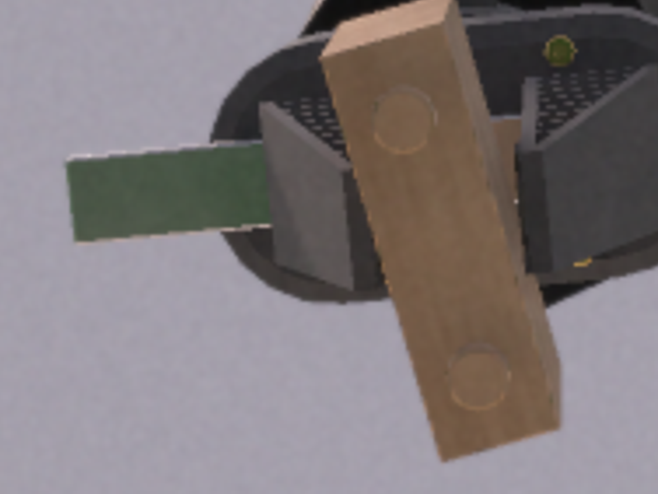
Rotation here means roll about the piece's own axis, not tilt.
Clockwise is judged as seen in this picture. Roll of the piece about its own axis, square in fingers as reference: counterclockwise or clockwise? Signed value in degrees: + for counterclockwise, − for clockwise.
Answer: +11

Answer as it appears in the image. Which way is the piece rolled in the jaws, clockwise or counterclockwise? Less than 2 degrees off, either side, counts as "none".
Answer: Counterclockwise
